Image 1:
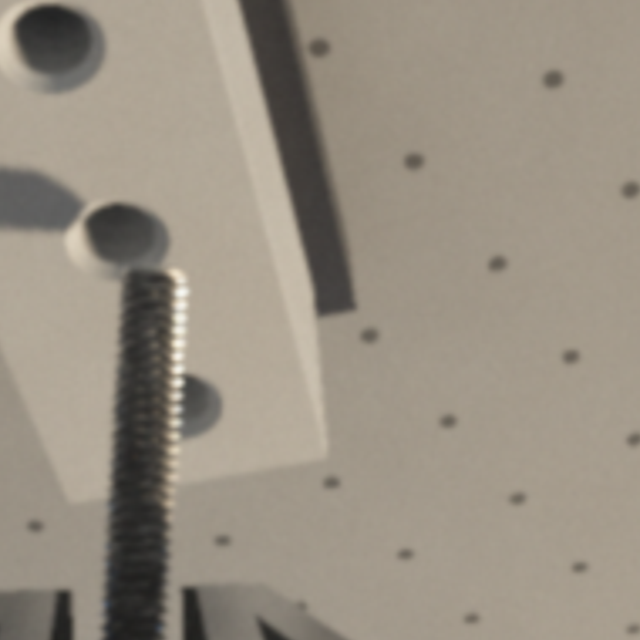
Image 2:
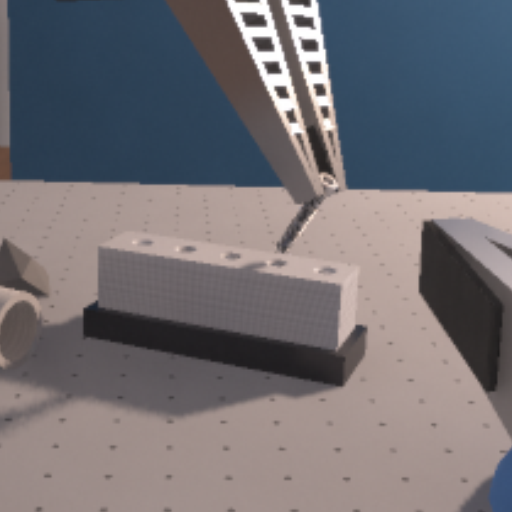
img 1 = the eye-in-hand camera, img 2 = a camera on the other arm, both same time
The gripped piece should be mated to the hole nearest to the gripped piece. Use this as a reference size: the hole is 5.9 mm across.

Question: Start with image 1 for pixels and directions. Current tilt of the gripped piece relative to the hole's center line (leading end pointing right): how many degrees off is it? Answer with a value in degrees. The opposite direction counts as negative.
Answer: +1
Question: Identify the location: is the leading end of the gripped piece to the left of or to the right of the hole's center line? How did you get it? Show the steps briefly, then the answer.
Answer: Leading end at (154, 274), hole at (117, 241)
Gap along the axis ≈ 4.5 mm
Pushed straight in, it lands at (155, 237)
Its miss has a component of 37.4 px right
Scale that way ≈ 13.22 px/mm
Offset = 37.4 / 13.22 = 2.8 mm
=> Right
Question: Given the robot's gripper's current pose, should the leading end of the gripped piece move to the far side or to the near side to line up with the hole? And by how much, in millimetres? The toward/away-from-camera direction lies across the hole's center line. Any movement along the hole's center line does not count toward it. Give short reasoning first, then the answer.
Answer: Image 1: leading end at (154, 274), hole at (117, 241)
Image 2: leading end at (281, 248), hole at (277, 263)
Let g be the gap along the axis, d the offset away from image 1's camera, and s the offset to the right in image 1
s ≈ 2.8 mm
In image 1 it looks 2.3 mm out along the axis: 0.6 g + 0.8 d - 0.02 s = 2.3
In image 2 it looks 5.1 mm out along the axis: 0.95 g - 0.17 d + 0.24 s = 5.1
Solving: g = 4.6 mm, d = -0.5 mm
=> Far side, 0.5 mm
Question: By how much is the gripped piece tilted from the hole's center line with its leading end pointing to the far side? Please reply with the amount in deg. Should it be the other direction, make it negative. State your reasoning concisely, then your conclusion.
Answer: If it were straight, the gripped piece would be seen about 38° from end-on
It's seen about 71° from end-on
Its back end leans 71 - 38 = 33° to the far side, so its leading end points to the near side
=> -33
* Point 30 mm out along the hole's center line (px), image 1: (102, 533)
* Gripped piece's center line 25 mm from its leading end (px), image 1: (134, 613)
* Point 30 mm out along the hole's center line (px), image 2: (281, 179)
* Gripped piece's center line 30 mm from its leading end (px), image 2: (323, 187)
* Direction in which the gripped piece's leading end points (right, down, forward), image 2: [-0.44, 0.71, 0.54]
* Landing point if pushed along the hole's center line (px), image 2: (280, 261)
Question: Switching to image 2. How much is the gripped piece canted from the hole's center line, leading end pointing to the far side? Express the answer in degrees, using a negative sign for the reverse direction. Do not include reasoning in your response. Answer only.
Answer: +22
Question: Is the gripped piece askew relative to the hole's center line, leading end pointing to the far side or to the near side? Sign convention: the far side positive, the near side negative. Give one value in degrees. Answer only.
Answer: +22
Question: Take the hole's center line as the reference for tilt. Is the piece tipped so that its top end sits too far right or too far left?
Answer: right
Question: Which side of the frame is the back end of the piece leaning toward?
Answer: Right
